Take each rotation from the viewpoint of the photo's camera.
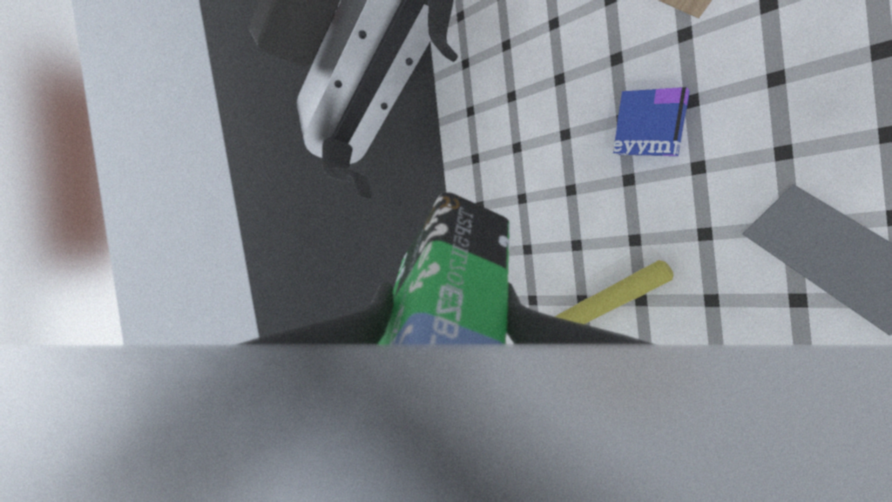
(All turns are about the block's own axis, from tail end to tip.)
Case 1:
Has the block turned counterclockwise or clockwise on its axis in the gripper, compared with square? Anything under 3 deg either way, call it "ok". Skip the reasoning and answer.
clockwise

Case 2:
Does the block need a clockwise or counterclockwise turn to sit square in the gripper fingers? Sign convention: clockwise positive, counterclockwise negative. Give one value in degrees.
-25
